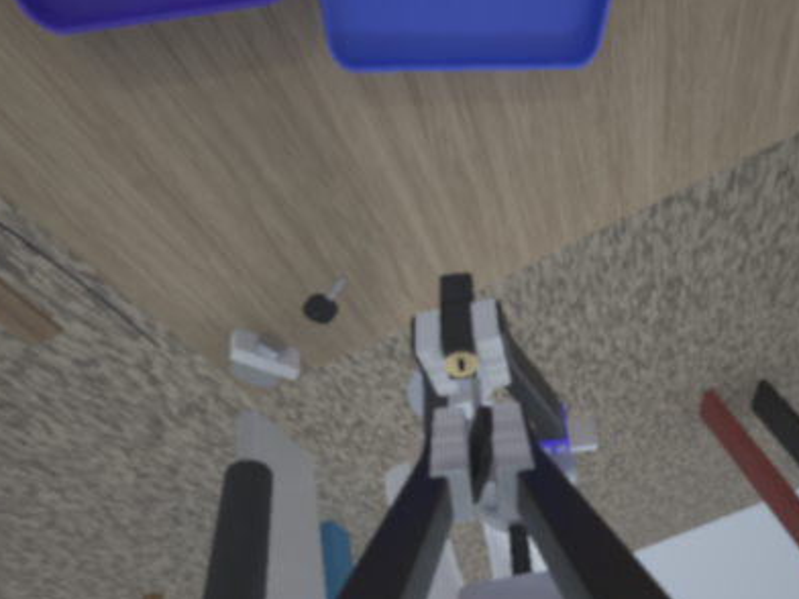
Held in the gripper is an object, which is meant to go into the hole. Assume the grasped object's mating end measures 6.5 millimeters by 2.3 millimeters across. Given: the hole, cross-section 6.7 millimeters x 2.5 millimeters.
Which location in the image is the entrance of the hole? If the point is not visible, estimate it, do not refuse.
(461, 364)
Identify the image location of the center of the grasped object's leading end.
(475, 379)
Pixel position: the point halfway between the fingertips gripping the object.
(478, 429)
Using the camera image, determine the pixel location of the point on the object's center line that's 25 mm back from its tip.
(476, 425)
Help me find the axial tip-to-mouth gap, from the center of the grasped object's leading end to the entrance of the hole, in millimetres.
2.7
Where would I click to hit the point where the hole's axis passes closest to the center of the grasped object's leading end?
(461, 370)
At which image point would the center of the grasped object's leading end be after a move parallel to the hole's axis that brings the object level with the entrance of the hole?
(475, 373)
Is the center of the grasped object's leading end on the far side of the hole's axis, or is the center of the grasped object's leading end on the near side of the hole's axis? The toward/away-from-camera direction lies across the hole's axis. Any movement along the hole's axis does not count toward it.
Far side
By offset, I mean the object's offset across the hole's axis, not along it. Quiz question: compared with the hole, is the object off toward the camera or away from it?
Away from it
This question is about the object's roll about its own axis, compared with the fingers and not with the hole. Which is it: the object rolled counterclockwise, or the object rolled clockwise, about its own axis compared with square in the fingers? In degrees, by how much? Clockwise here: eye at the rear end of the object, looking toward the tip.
Unclear from this view: probably between 30° clockwise and 8° counterclockwise. A closer look or another angle would help.
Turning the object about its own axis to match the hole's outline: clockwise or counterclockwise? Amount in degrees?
Unclear from this view: somewhere between 1° counterclockwise and 39° counterclockwise. I'd look again from closer, or from another side.
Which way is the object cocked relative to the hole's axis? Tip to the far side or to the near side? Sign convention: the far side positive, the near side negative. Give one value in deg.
11
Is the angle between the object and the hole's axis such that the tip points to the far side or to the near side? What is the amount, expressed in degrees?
11° to the far side
